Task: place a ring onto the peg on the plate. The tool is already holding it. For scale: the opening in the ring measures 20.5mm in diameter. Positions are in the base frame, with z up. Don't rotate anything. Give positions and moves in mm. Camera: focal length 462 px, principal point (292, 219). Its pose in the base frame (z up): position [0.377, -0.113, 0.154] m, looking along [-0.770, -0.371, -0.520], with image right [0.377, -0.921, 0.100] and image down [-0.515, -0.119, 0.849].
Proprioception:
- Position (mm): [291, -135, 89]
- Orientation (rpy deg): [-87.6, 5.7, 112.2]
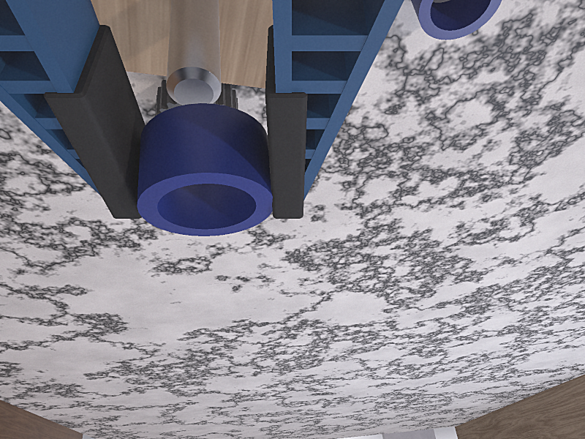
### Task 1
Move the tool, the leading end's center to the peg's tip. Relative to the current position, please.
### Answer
[-1, 3, -16]
